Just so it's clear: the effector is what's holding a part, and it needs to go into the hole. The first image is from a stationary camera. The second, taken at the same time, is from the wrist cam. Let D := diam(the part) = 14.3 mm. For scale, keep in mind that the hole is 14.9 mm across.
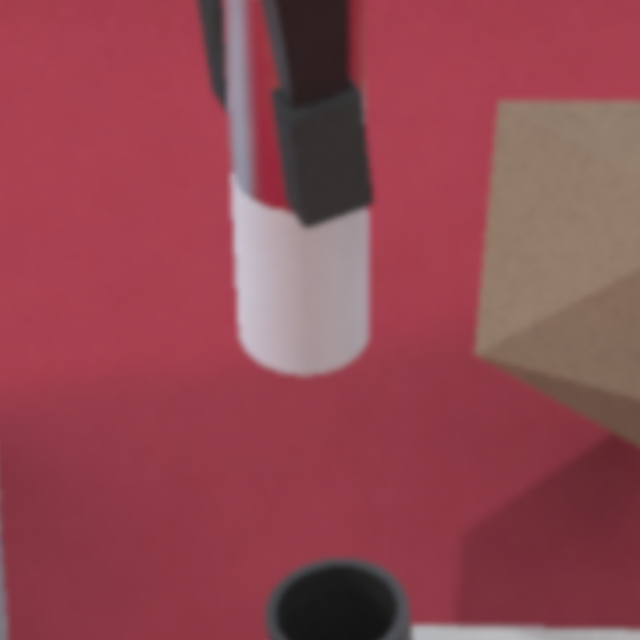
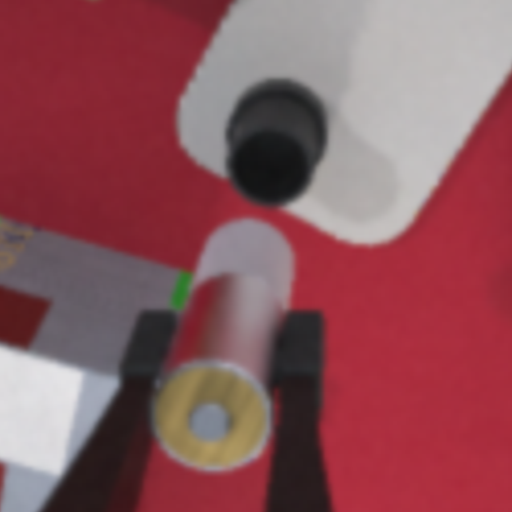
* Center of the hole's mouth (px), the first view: [336, 610]
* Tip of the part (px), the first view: [304, 332]
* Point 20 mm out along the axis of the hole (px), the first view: [319, 494]
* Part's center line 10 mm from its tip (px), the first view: [301, 262]
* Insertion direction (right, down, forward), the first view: [0.01, 0.55, 0.83]
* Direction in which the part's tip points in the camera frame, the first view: [-0.07, 0.58, 0.82]
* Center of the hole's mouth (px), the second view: [270, 166]
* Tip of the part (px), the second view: [248, 262]
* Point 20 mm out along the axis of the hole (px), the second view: [261, 205]
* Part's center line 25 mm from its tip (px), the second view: [232, 328]
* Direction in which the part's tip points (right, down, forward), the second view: [0.01, -0.45, 0.89]
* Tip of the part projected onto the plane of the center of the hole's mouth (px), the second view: [270, 162]
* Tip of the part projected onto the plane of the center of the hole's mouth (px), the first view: [343, 608]

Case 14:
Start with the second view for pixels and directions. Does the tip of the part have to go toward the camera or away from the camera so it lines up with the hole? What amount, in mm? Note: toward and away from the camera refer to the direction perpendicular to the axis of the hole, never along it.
1 mm away

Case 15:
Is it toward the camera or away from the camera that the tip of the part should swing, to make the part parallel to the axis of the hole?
Toward

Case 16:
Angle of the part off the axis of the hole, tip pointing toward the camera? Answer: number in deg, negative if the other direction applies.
-4.8

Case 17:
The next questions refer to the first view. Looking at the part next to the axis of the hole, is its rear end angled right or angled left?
Right

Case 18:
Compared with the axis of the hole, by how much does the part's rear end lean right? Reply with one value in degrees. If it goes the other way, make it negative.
4.8
